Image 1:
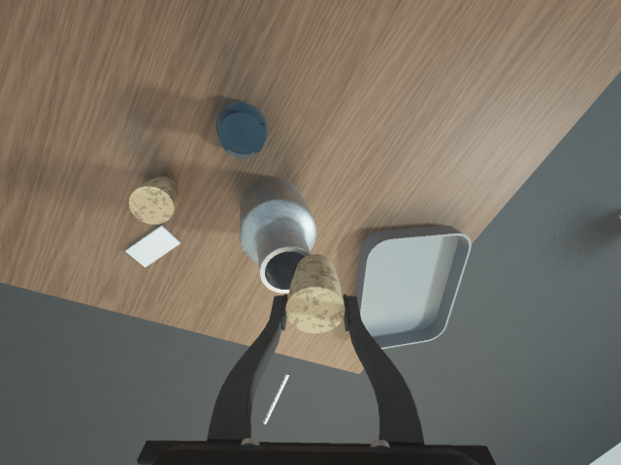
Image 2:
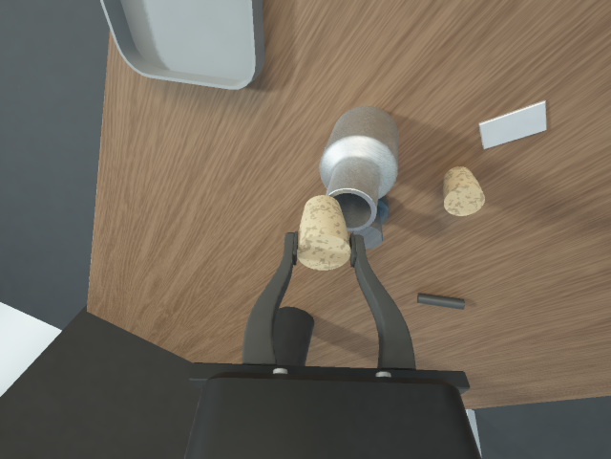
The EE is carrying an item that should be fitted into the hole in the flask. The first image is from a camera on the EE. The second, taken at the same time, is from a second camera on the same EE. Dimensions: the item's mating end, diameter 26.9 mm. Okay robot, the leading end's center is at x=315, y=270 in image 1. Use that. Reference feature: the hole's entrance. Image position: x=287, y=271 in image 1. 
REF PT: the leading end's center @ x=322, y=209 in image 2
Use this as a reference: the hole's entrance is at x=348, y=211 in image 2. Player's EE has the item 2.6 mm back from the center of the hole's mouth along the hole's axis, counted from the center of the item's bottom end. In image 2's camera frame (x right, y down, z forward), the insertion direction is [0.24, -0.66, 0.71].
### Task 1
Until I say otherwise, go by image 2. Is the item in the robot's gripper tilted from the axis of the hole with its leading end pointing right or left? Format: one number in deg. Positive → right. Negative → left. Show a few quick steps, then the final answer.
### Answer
Leading end at x=322, y=209
30 mm back along its center line: x=323, y=245
If it were straight, that would be at x=311, y=243
The difference has a component of 12.4 px right
At about 1.85 px/mm, that's 12.4 / 1.85 = 6.7 mm
Its back end leans asin(6.7 / 30) = 13° that way, so its leading end points left
So: -13
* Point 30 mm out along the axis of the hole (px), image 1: x=296, y=305
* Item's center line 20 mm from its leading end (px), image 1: x=315, y=291
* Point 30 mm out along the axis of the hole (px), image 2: x=341, y=245
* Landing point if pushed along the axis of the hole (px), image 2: x=323, y=206
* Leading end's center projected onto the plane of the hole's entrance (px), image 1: x=314, y=267
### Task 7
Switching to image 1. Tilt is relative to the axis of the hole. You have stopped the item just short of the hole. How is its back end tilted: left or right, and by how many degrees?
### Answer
Left, 12°
